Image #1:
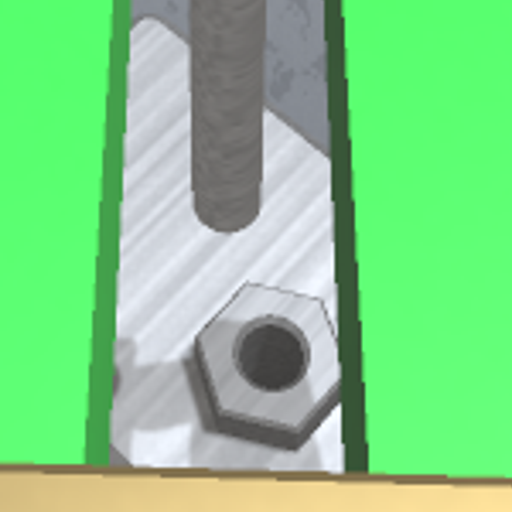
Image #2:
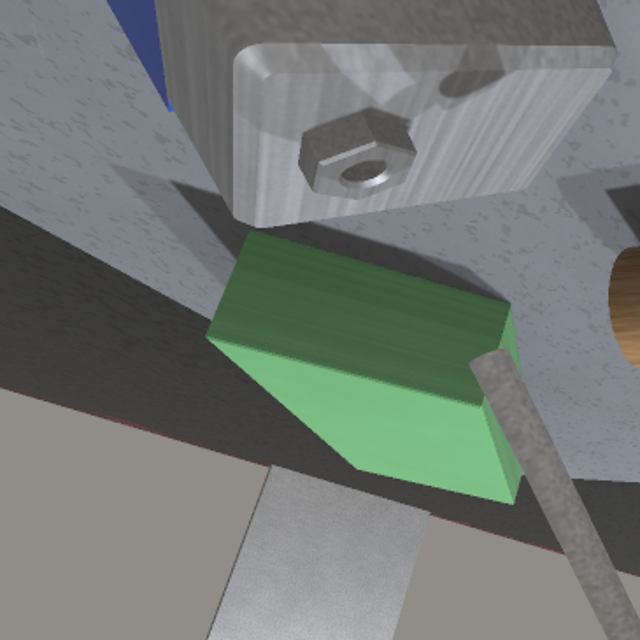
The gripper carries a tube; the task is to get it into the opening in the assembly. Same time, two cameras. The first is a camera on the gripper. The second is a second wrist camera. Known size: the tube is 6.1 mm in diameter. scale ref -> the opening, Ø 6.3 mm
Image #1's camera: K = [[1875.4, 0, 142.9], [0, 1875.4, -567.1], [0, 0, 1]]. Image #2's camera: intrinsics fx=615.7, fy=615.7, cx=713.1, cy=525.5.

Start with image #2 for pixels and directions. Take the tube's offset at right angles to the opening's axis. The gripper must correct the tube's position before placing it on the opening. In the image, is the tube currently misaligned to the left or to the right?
To the right
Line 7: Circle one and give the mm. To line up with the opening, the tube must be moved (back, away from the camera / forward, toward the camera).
Back, away from the camera, 2.4 mm
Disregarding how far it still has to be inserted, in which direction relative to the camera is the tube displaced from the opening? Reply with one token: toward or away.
toward
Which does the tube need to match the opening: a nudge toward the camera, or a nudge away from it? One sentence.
It needs a nudge away from the camera.
